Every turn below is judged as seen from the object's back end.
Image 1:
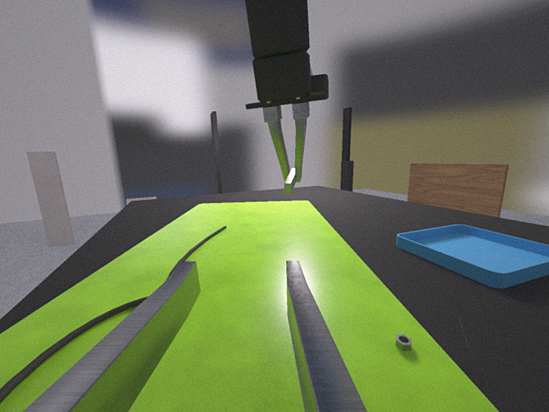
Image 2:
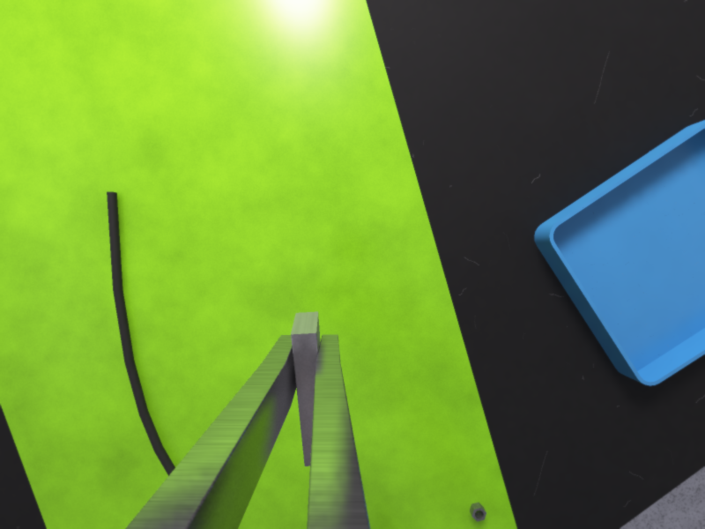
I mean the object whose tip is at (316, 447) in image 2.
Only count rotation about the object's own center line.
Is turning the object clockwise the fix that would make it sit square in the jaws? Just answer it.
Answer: Yes
